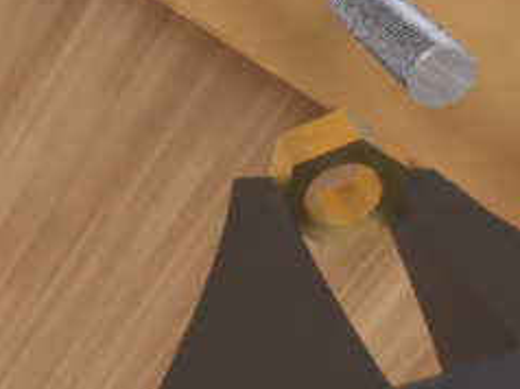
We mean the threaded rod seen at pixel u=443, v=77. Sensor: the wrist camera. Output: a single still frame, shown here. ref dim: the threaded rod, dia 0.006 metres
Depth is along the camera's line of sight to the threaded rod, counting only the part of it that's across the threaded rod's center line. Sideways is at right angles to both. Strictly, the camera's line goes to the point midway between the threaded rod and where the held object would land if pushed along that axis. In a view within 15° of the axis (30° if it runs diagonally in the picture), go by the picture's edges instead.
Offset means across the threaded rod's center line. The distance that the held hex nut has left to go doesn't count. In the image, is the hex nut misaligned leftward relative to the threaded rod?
Yes
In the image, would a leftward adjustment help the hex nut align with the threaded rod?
No
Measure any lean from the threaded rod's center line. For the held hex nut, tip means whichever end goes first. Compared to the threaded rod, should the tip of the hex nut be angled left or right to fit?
Left.
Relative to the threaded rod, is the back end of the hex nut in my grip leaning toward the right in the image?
No
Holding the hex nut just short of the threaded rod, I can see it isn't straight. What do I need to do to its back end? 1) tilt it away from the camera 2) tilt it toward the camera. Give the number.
2
